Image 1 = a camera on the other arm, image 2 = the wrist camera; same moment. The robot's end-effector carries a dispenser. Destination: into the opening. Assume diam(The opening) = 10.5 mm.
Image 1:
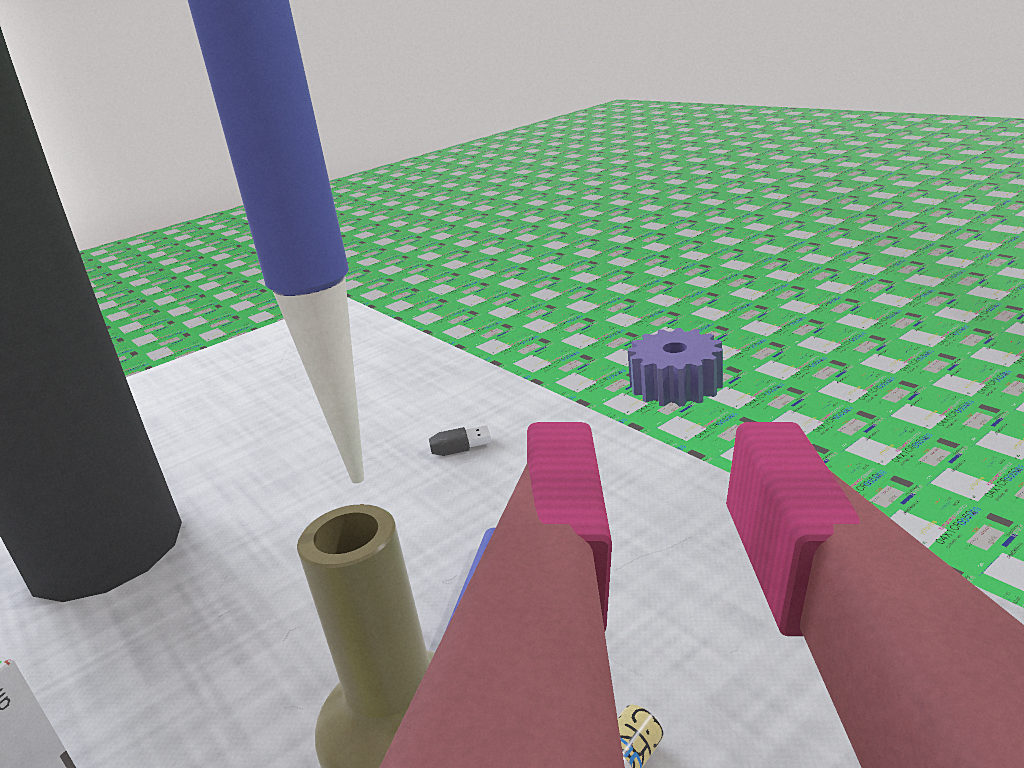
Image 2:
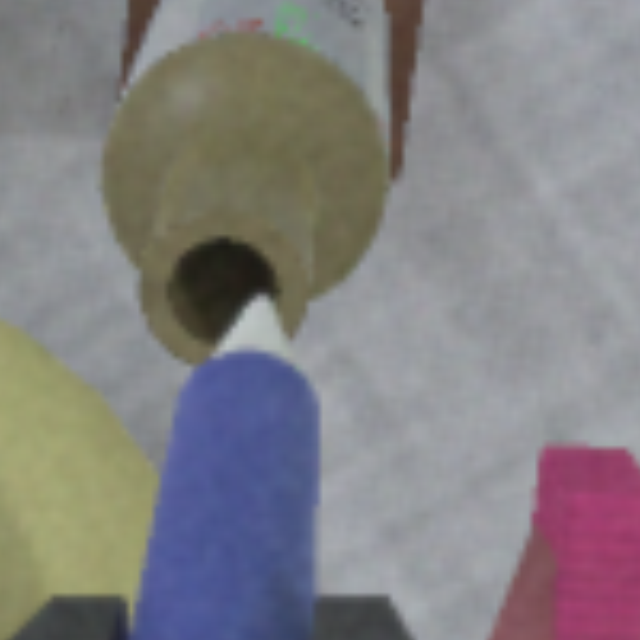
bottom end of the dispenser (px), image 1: (358, 480)
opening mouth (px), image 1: (345, 532)
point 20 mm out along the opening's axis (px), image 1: (315, 426)
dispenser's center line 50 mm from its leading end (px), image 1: (277, 156)
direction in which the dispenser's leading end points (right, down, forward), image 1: [0.12, 0.89, 0.44]
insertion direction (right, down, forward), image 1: [0.13, 0.88, 0.46]
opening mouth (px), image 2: (223, 292)
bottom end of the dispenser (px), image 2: (261, 308)
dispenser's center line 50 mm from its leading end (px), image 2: (239, 487)
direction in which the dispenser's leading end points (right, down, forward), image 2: [-0.02, -0.18, 0.98]
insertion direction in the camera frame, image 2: [-0.01, -0.21, 0.98]
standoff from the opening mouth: 9 mm
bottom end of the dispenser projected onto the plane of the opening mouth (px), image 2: (264, 281)
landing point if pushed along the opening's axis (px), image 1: (369, 524)
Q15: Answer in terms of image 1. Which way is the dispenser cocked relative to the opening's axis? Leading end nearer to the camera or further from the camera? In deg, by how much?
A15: nearer, 1.4°
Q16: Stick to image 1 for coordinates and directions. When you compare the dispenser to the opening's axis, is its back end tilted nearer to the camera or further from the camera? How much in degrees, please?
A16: further, 1.4°
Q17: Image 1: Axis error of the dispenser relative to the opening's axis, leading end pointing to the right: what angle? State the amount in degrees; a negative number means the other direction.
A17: -0.8
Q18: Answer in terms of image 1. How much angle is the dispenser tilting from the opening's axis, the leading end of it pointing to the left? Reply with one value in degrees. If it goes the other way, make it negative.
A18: 0.8
